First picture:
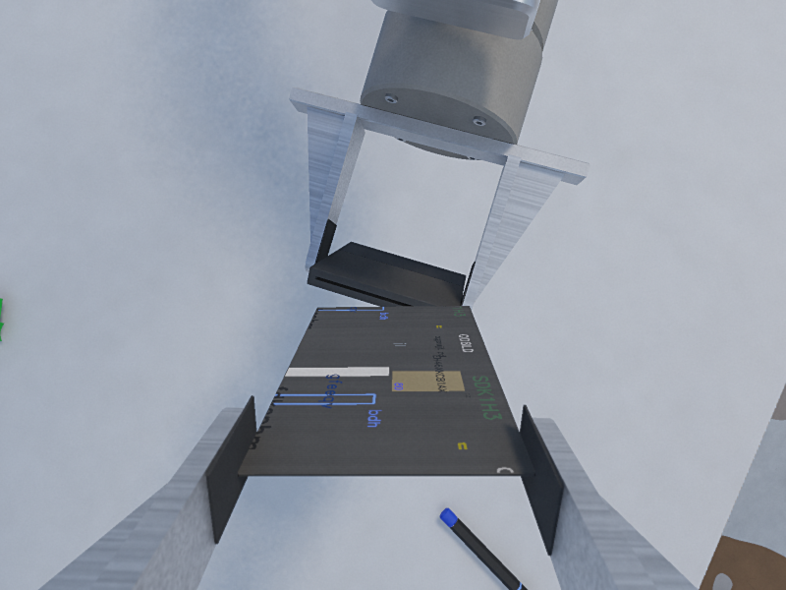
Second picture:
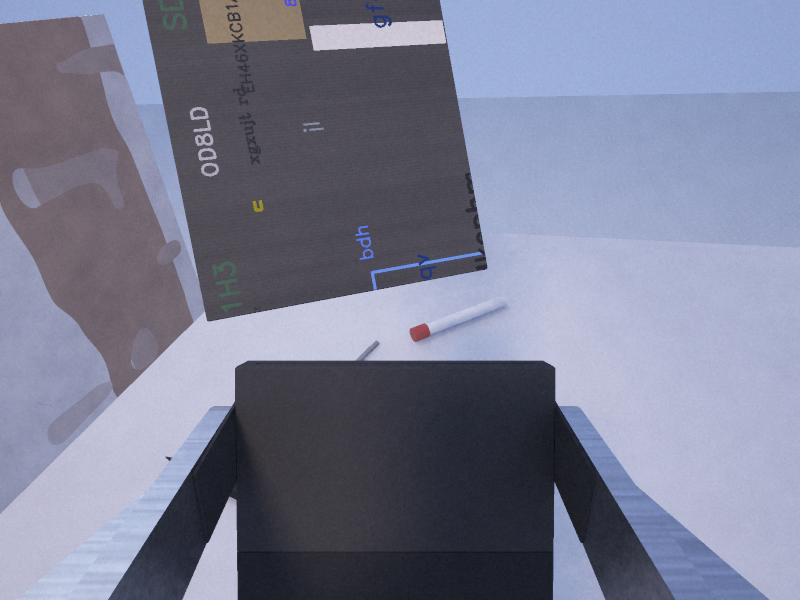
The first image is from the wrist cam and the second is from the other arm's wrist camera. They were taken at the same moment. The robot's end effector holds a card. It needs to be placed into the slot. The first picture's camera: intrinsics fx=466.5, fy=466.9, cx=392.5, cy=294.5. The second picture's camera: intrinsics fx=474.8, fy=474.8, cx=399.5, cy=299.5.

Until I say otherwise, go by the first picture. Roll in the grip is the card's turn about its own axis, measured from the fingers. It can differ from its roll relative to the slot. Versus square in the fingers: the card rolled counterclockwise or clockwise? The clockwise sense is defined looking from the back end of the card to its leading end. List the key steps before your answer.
Across its leading end, its midline runs from (321, 308) to (465, 306)
Square in the fingers, that would run from (321, 305) to (465, 309)
So it's rolled about 2° counterclockwise
So: Counterclockwise

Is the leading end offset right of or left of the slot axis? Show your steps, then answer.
Leading end at (393, 307), slot at (380, 297)
Gap along the axis ≈ 13.7 mm
Pushed straight in, it lands at (400, 296)
Its miss has a component of 19.3 px right
Scale that way ≈ 2.55 px/mm
Offset = 19.3 / 2.55 = 7.6 mm
So: Right

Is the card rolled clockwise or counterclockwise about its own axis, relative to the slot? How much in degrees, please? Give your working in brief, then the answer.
Across its leading end, its midline runs from (321, 308) to (465, 306)
Matched to the slot, that would run from (322, 290) to (462, 324)
So it's rolled about 15° counterclockwise
So: Counterclockwise, 15°

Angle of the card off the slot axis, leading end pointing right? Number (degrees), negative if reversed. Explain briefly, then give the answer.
Leading end at (393, 307)
50 mm back along its center line: (390, 377)
If it were straight, that would be at (355, 367)
The difference has a component of 34.2 px right
At about 3.84 px/mm, that's 34.2 / 3.84 = 8.9 mm
Its back end leans asin(8.9 / 50) = 10° that way, so its leading end points left
So: -10

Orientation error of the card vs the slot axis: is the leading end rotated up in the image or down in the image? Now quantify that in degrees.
Up, 2°
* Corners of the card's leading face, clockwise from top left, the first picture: (321, 306), (465, 305), (465, 308), (321, 309)
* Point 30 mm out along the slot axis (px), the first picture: (360, 324)
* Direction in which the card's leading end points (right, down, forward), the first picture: [0.02, -0.33, 0.94]
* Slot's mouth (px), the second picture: (395, 363)
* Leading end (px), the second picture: (357, 293)
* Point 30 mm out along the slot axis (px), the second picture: (395, 209)
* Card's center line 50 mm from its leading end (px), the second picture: (307, 28)
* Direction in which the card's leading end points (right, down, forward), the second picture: [0.18, 0.98, 0.04]
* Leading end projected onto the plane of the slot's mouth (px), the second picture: (357, 365)

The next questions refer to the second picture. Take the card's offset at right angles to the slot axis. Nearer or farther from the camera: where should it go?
farther

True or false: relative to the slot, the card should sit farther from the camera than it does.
True

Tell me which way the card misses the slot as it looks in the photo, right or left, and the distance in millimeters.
Left, 7.2 millimeters

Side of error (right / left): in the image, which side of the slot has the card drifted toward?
Left

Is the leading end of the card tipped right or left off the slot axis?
Right
